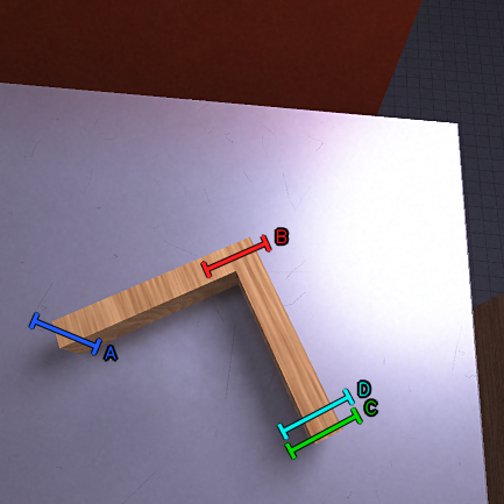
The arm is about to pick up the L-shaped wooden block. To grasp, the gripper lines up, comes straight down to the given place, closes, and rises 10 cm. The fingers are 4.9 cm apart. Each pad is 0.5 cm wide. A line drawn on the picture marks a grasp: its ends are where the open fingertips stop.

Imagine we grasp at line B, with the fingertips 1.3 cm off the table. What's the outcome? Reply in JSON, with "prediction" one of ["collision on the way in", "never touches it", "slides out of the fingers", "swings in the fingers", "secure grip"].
{"prediction": "collision on the way in"}
